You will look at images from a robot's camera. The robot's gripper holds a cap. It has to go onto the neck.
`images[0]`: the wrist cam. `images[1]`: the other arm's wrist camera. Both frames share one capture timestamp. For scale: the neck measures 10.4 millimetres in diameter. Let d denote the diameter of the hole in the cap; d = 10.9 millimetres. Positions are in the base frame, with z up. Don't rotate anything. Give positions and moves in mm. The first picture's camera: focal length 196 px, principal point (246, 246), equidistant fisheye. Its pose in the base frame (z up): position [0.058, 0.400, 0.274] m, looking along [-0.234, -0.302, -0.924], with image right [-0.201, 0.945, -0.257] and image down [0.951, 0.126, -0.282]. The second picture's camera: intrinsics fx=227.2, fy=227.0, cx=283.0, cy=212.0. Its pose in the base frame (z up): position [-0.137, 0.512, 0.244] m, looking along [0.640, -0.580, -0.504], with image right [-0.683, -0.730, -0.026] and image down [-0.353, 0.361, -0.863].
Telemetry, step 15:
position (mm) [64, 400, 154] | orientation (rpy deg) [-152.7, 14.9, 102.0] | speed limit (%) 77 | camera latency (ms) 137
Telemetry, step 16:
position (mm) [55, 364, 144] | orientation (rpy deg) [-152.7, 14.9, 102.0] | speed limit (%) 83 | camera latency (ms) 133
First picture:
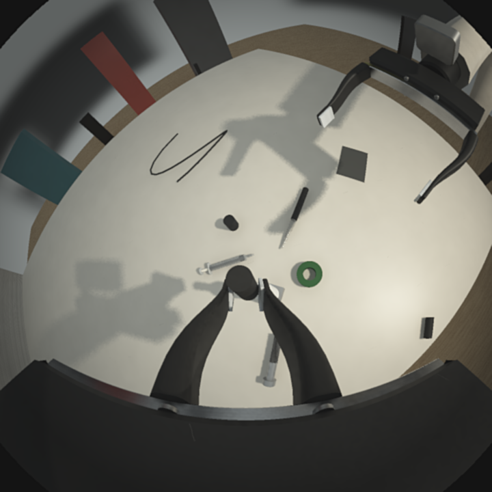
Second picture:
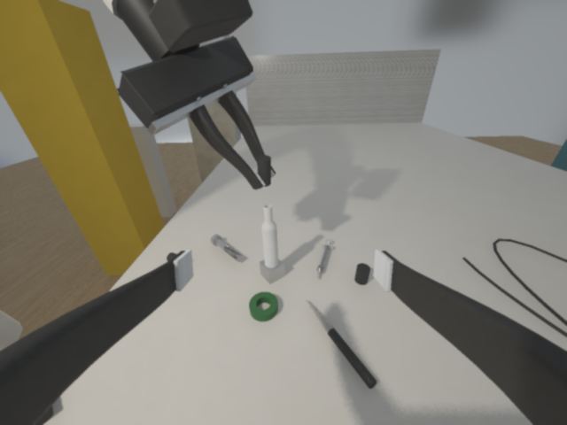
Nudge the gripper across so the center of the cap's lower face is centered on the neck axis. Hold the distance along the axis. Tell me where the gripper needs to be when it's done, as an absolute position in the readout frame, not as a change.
[53, 363, 144]

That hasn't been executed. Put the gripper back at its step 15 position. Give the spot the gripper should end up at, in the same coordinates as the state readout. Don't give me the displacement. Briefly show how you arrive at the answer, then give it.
Now at [55, 364, 144]
Move by [9, 36, 10]
x: 55 + 9 = 64
y: 364 + 36 = 400
z: 144 + 10 = 154
=> [64, 400, 154]

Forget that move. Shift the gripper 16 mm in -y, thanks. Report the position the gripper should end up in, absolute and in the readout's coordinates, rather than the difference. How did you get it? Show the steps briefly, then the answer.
Now at [55, 364, 144]
Move by [0, -16, 0]
x: 55 + 0 = 55
y: 364 - 16 = 348
z: 144 + 0 = 144
=> [55, 348, 144]
